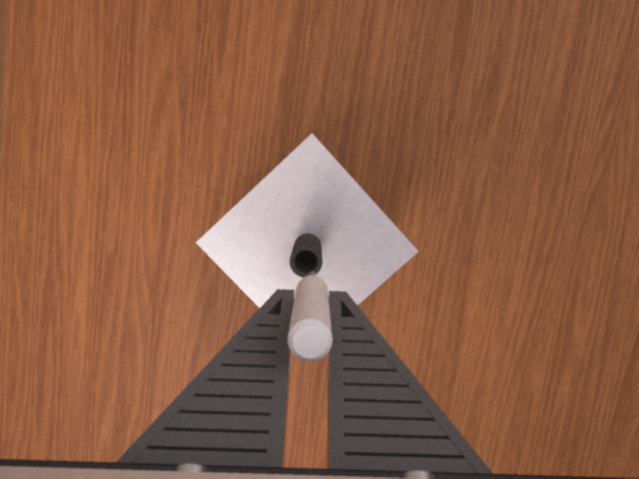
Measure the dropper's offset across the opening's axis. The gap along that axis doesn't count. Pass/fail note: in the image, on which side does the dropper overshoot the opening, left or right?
Right
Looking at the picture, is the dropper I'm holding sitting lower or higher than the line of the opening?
lower
